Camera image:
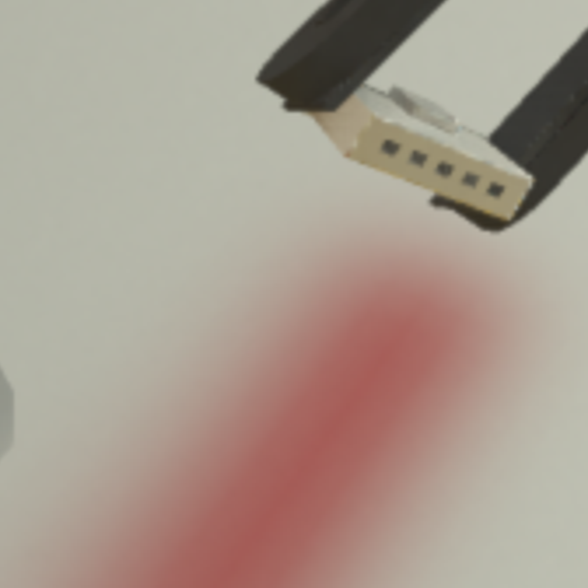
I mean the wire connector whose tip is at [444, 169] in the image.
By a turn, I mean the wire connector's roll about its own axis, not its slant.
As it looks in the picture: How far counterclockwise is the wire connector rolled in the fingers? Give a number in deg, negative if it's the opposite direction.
13
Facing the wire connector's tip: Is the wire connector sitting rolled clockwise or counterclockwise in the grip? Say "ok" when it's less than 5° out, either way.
Counterclockwise
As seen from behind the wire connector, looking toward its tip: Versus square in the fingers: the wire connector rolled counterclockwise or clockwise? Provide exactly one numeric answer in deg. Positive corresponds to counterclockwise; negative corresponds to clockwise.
-13
